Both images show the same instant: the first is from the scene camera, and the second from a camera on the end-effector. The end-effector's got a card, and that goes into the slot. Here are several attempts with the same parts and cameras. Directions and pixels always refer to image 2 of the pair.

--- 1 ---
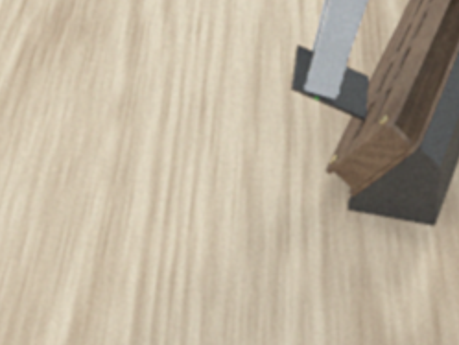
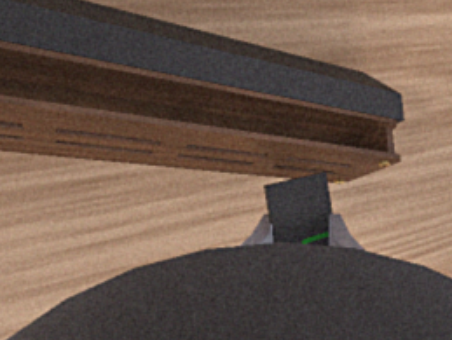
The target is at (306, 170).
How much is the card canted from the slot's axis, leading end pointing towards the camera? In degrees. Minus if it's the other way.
18
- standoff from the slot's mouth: 4.4 mm

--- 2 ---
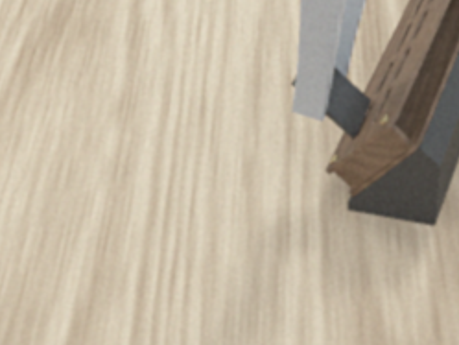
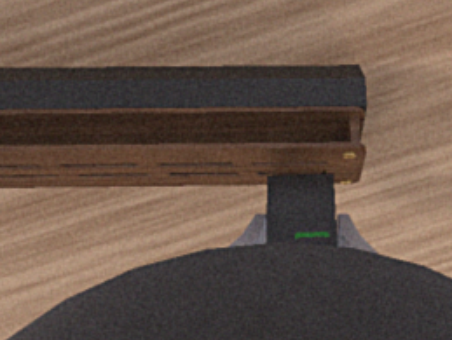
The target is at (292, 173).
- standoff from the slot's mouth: 1.4 mm
